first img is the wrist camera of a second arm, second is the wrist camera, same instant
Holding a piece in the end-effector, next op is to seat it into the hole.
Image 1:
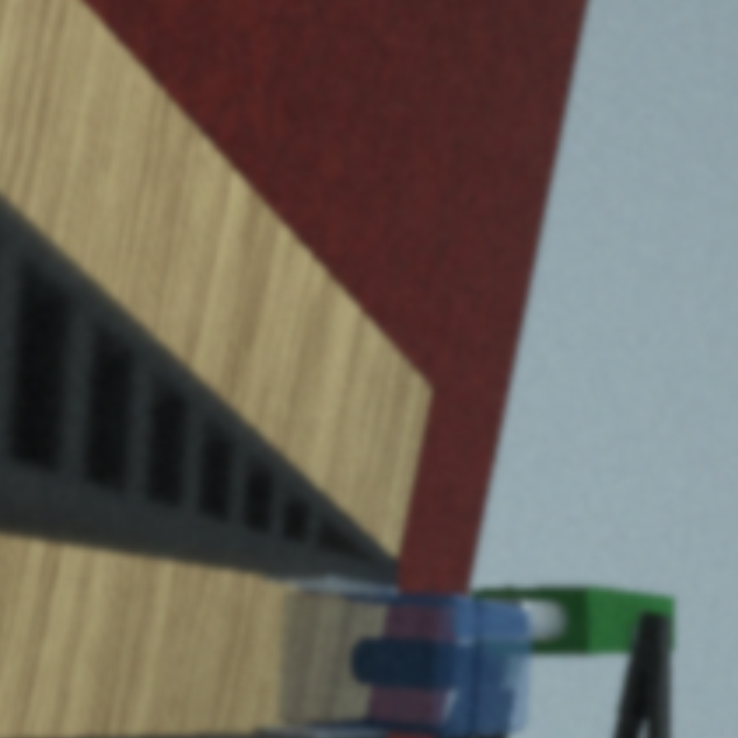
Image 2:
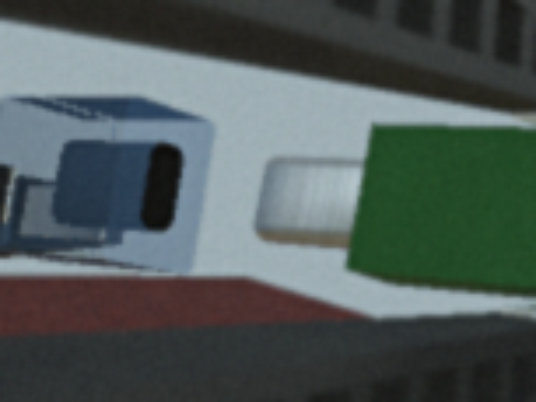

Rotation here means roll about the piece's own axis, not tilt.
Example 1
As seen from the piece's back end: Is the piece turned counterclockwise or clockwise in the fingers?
clockwise
